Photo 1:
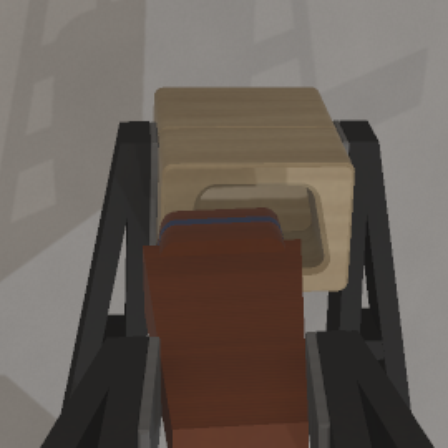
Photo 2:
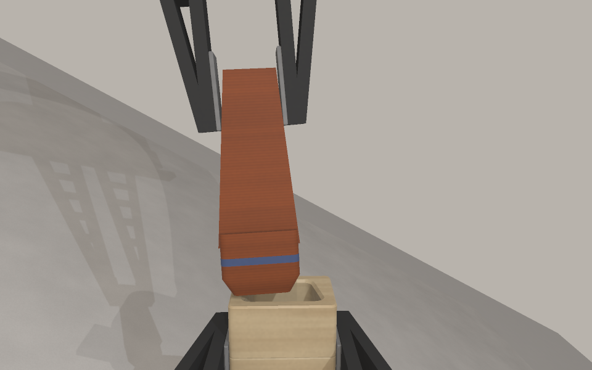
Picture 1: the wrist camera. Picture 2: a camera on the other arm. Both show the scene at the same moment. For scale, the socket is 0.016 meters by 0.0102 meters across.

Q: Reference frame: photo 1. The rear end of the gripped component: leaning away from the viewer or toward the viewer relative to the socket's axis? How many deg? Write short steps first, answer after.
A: Leading end at (219, 240)
30 mm back along its center line: (231, 362)
If it were straight, that would be at (246, 393)
The difference has a component of 32.6 px toward the viewer
At about 9.83 px/mm, that's 32.6 / 9.83 = 3.3 mm
Its rear end leans asin(3.3 / 30) = 6° that way, so its leading end points away from the viewer
=> Toward, 6°
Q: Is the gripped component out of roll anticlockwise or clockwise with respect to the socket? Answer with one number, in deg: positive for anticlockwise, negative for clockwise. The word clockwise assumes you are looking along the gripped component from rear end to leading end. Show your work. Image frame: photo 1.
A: Across its leading end, its midline runs from (168, 243) to (269, 238)
Matched to the socket, that would run from (168, 240) to (269, 241)
So it's rolled about 3° anticlockwise
=> 3
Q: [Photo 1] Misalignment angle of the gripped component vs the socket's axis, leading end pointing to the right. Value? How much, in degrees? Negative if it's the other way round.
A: 1
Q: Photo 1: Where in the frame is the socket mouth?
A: (257, 230)
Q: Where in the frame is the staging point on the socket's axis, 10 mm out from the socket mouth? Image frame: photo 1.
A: (267, 272)
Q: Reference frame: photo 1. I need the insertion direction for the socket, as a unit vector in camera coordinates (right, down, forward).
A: [-0.13, -0.24, 0.96]
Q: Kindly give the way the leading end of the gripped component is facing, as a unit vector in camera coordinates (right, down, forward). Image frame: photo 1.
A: [-0.09, -0.14, 0.99]
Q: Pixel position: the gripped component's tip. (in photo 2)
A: (262, 288)
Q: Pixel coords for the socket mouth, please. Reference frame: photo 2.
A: (282, 289)
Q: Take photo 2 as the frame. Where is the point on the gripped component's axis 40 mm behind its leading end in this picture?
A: (251, 98)
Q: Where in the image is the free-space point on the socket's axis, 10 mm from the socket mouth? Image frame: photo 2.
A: (282, 245)
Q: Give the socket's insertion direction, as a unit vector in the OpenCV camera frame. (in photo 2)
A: [0.00, 0.98, 0.20]
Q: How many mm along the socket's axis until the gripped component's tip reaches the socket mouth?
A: 0.7 mm
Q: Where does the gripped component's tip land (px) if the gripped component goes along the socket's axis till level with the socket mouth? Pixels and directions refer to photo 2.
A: (262, 291)
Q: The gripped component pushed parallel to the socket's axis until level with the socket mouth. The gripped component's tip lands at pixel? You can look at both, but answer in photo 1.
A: (218, 238)
